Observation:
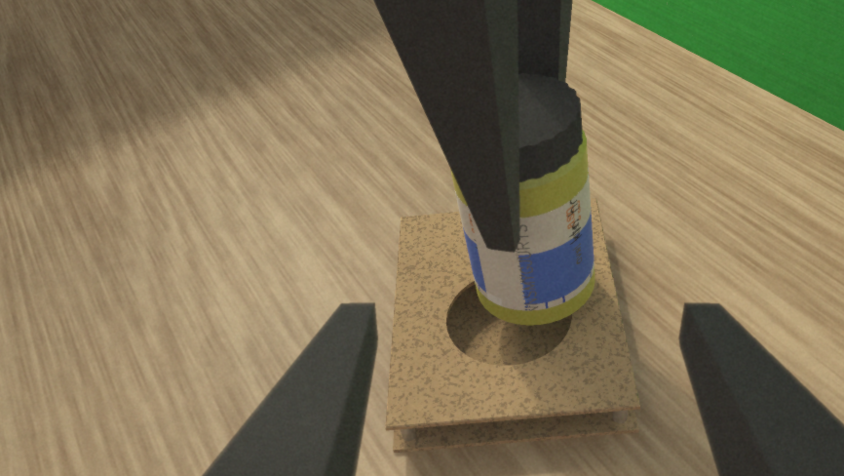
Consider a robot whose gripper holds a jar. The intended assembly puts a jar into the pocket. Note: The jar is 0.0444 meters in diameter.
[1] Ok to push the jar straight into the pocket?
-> Not yet. Tilt the jar's top 2° right, pivoting on its leading end. Shift the jar 0.0112 m left and 0.0115 m towards the camera. Then guide it straight in.
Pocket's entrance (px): (508, 315)
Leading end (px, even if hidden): (535, 284)
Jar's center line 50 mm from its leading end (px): (521, 178)
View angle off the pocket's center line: 42°
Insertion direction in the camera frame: [0.10, 0.70, 0.70]
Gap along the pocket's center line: 0.0032 m
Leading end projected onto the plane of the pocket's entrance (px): (536, 290)
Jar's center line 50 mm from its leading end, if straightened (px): (527, 178)
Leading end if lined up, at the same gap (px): (507, 309)
